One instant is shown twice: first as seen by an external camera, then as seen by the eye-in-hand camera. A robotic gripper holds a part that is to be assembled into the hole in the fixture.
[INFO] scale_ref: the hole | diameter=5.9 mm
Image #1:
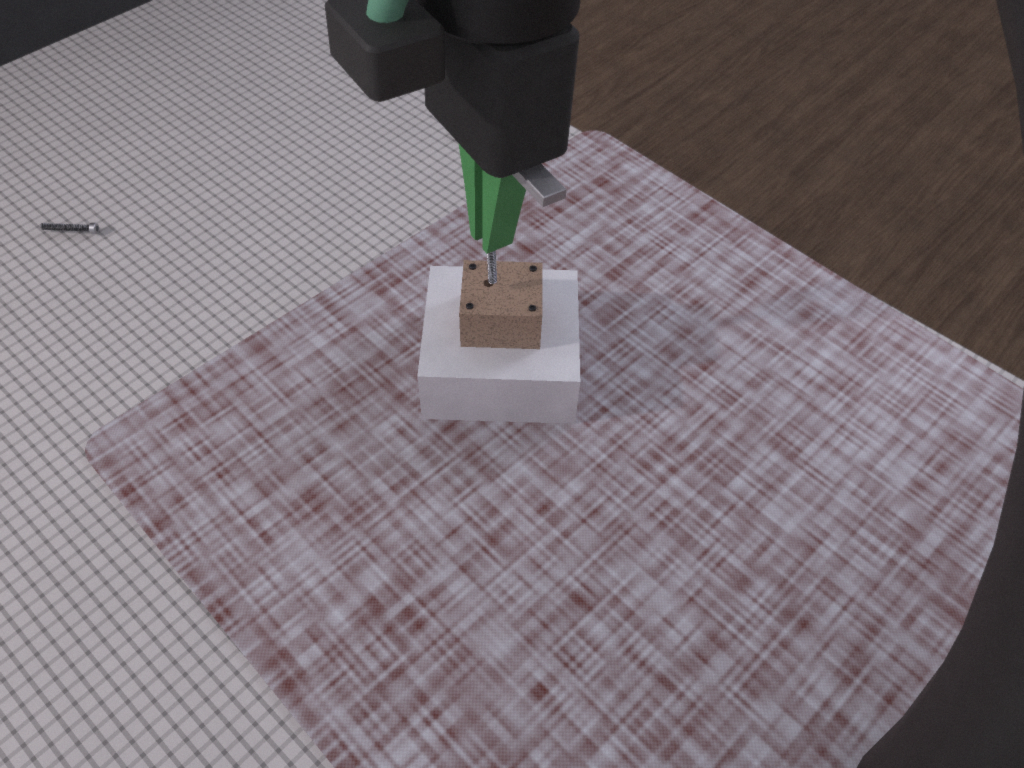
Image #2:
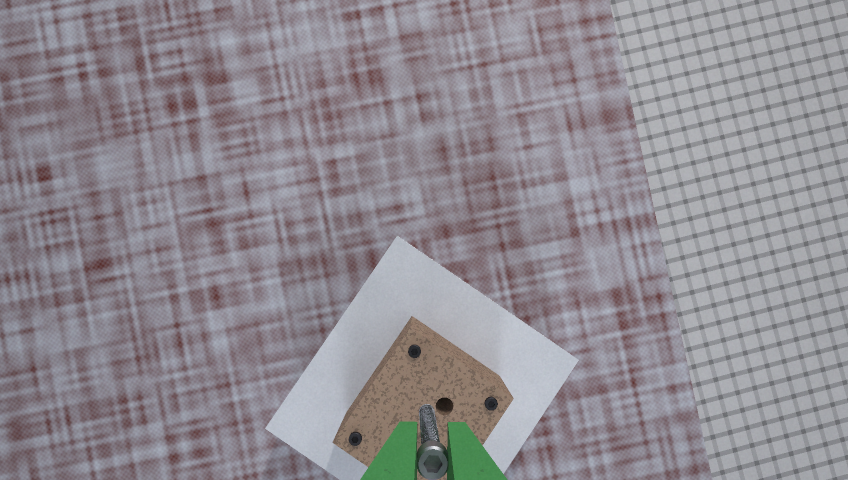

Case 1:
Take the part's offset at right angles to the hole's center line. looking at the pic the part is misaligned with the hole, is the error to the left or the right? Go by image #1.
to the right
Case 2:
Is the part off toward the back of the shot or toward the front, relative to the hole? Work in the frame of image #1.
Toward the front
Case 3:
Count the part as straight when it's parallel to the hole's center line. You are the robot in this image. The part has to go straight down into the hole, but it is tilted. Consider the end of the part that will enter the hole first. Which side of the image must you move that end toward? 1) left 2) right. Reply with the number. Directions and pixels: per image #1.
1
